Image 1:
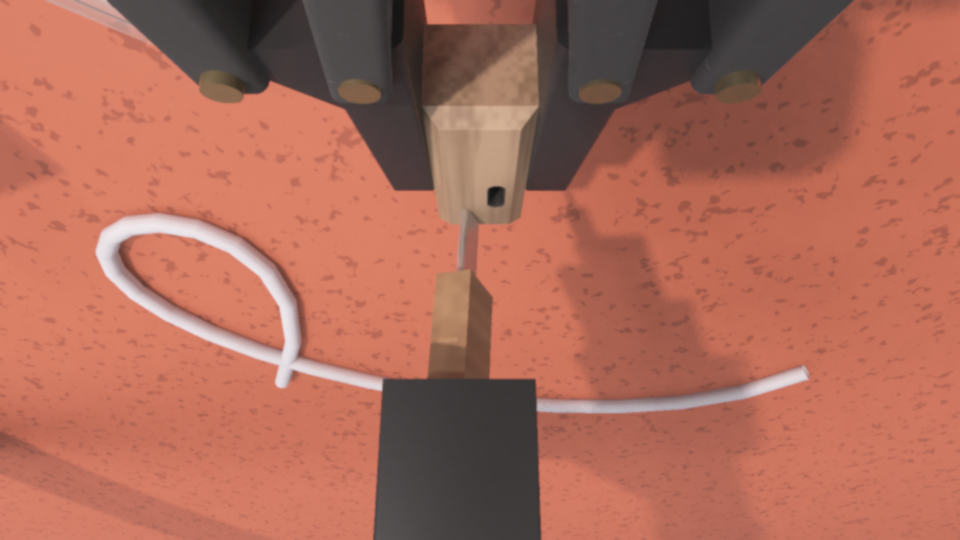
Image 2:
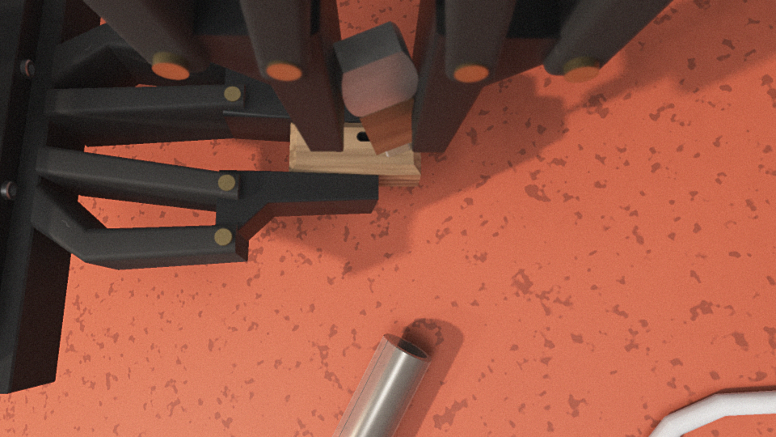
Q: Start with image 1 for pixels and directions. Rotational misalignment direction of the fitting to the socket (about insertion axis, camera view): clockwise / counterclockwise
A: counterclockwise

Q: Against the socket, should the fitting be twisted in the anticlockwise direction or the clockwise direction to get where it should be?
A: clockwise

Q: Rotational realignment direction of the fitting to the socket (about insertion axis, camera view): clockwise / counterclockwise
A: clockwise

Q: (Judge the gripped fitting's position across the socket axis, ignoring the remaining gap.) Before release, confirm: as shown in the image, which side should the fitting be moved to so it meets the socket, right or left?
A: Right

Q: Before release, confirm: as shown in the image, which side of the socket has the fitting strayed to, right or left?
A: Left

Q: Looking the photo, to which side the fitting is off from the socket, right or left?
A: Left

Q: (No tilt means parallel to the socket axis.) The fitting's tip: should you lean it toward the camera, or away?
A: toward

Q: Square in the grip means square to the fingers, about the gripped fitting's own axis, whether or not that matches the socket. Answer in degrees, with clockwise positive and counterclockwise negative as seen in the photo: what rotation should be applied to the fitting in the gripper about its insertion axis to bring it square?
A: +20°

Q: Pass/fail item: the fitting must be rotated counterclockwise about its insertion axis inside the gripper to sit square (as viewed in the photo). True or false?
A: False

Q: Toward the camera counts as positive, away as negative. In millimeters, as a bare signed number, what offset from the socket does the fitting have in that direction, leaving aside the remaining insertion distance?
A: -8

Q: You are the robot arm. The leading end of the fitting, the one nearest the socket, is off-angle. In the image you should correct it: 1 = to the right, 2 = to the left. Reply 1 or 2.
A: 2

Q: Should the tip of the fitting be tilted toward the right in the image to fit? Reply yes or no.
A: no

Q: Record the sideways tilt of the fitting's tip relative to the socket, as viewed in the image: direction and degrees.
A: Right, 3°
